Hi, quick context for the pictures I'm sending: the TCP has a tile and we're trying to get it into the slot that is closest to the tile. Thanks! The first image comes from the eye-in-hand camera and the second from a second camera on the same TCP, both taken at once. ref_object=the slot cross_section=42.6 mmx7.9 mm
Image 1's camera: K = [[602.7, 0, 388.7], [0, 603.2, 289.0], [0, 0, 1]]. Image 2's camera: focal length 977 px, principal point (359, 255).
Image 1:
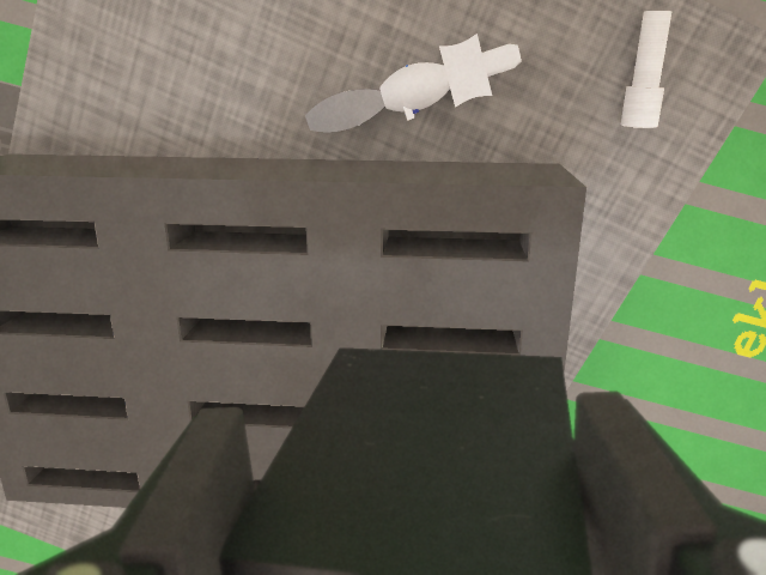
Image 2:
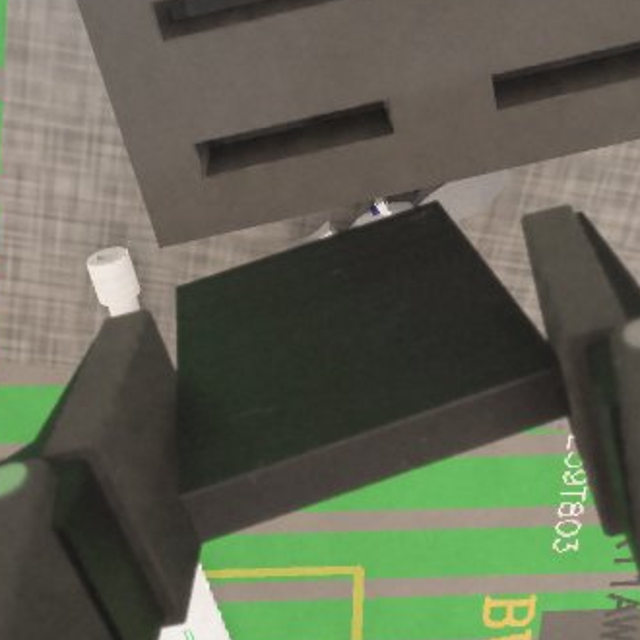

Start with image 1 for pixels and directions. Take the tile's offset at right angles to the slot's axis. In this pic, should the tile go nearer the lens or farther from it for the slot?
Nearer

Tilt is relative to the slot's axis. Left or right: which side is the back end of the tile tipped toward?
Left

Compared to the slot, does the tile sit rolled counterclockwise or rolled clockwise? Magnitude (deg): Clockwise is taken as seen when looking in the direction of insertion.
counterclockwise, 3.3 deg

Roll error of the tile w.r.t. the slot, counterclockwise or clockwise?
counterclockwise
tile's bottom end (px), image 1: (446, 366)
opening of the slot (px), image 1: (455, 245)
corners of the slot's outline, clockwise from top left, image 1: (382, 230), (529, 233), (527, 259), (382, 255)
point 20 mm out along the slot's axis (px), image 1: (456, 266)
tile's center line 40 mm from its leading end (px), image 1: (413, 519)
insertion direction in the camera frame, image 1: [0.08, -0.35, 0.93]
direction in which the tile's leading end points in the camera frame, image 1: [0.19, -0.37, 0.91]
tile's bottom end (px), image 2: (313, 260)
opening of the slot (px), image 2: (295, 139)
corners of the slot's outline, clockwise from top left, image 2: (194, 144), (387, 100), (394, 134), (204, 178)
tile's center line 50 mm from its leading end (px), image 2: (377, 442)
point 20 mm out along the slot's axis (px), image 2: (296, 171)
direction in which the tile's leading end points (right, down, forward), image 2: [-0.18, -0.37, 0.91]
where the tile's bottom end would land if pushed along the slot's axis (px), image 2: (304, 122)
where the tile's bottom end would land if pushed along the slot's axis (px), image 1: (444, 255)

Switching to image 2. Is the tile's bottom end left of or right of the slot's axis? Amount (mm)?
right, 2.2 mm

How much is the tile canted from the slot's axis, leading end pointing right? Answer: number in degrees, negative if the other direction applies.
-6.2
